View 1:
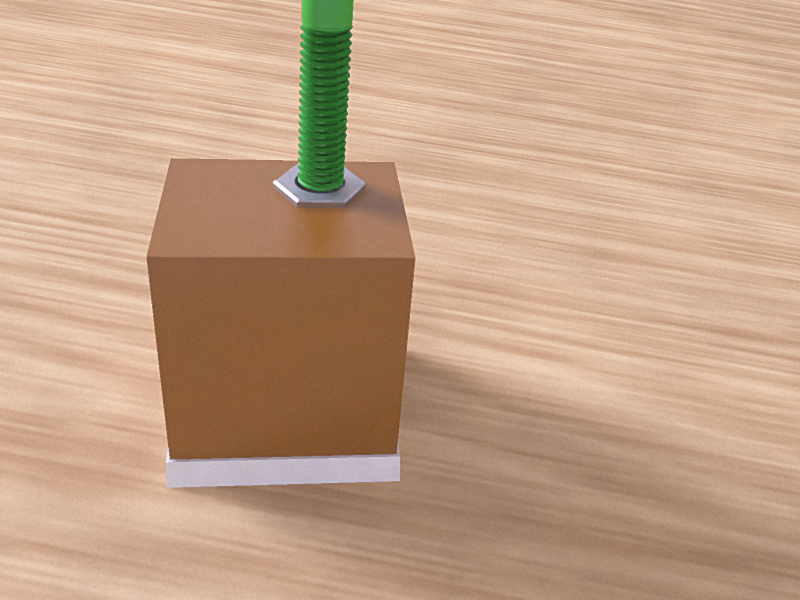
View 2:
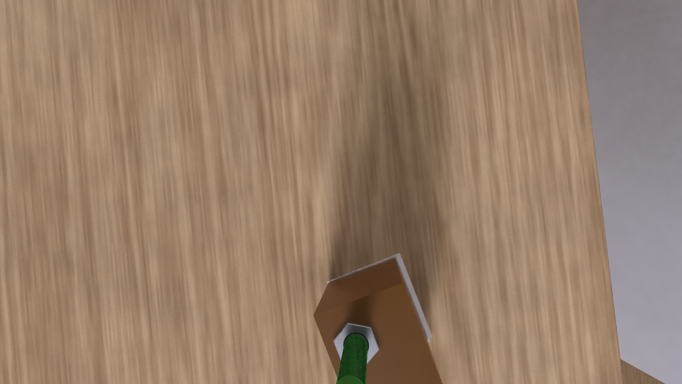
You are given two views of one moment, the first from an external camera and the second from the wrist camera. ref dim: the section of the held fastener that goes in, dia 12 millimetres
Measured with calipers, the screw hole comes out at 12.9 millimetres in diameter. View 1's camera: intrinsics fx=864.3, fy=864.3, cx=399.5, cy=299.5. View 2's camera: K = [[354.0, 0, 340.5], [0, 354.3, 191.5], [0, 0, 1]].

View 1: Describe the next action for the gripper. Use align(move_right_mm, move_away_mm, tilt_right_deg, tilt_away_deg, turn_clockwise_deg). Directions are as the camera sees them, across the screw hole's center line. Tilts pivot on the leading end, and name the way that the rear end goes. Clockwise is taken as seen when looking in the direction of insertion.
align(-0.1, 0.0, -1, 0, 0)
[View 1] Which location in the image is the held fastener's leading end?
(320, 180)
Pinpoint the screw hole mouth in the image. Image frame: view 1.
(320, 181)
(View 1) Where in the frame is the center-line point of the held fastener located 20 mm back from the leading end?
(323, 105)
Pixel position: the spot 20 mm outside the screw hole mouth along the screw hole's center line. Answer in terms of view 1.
(321, 106)
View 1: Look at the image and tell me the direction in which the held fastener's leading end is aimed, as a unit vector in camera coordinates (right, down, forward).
[-0.09, 0.82, 0.57]
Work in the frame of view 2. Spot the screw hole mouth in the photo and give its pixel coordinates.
(356, 345)
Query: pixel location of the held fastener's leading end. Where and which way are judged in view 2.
(356, 345)
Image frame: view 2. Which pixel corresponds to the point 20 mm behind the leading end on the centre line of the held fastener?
(353, 365)
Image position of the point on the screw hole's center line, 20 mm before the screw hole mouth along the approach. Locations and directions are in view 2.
(353, 365)
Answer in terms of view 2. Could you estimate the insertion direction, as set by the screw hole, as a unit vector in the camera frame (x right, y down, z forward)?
[0.09, -0.02, 1.00]
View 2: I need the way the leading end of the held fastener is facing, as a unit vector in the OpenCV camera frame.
[0.10, 0.00, 1.00]
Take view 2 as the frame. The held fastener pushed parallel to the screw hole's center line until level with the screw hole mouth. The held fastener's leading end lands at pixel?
(356, 345)
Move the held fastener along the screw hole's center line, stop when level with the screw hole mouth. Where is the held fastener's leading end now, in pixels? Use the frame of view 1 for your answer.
(320, 181)
